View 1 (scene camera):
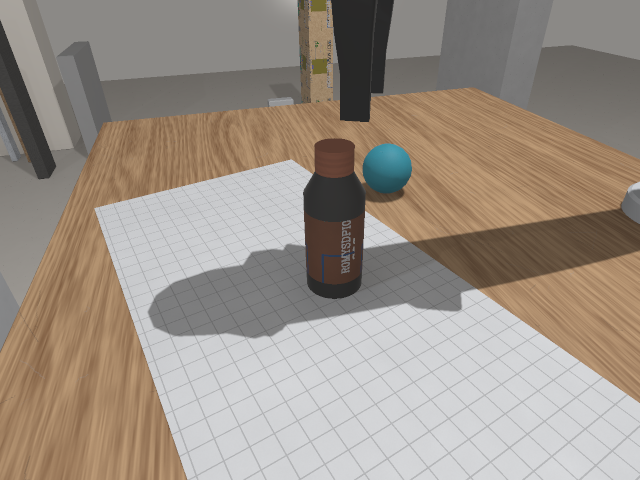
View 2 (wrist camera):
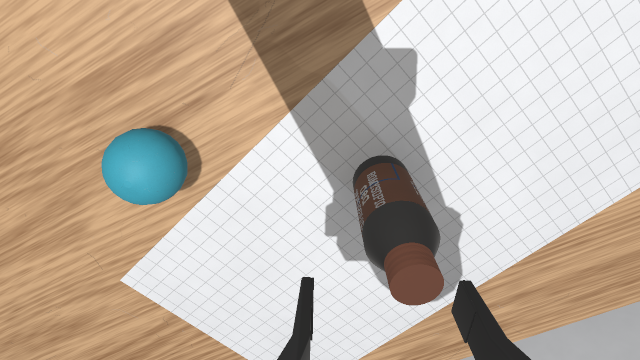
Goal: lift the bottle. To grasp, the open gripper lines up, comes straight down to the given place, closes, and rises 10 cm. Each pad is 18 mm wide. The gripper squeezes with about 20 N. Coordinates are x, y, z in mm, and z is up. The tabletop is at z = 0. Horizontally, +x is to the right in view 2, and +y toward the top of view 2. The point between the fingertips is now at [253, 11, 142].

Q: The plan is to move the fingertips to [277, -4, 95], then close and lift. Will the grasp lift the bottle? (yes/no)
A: yes
